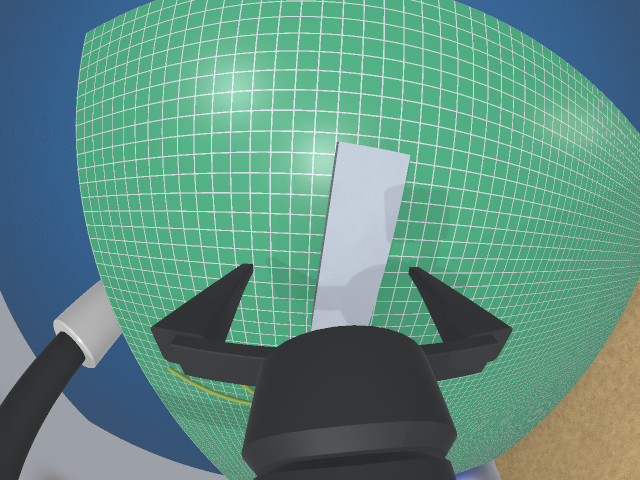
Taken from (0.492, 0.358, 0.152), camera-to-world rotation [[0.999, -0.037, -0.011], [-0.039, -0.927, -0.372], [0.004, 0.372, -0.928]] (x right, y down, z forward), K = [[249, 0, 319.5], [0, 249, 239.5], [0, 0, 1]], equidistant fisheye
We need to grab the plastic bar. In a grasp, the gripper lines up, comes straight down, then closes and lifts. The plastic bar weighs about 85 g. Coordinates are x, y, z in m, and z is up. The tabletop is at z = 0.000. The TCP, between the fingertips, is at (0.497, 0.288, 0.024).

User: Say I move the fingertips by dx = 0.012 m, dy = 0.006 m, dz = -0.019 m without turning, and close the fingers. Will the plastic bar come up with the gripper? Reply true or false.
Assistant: true

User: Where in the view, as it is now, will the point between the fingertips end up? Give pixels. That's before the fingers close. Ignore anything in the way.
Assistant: (349, 246)

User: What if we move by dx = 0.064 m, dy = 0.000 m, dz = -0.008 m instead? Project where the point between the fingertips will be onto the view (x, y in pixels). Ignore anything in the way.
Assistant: (429, 258)

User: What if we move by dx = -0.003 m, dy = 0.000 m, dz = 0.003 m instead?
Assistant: (328, 271)

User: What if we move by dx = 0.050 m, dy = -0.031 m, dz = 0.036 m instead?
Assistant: (425, 343)

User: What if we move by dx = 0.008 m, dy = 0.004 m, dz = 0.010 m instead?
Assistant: (347, 271)

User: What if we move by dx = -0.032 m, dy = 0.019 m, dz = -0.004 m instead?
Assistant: (275, 237)

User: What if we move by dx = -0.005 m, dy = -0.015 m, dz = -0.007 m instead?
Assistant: (325, 285)

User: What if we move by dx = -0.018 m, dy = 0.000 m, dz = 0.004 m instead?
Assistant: (301, 274)
